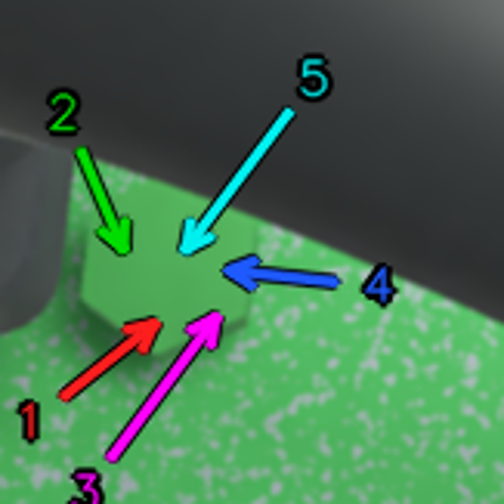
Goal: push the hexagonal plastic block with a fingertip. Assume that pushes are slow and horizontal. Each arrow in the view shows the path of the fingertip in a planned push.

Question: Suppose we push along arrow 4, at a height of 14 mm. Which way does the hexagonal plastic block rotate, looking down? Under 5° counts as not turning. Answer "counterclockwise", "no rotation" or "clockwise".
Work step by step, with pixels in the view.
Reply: The push goes from [334, 281] to [228, 270].
In the view, it goes mostly left.
The center of mass is at [171, 266].
The push's line passes through the center of mass.
Pushing left, through the center of mass, slides it with almost no turn.
Answer: no rotation
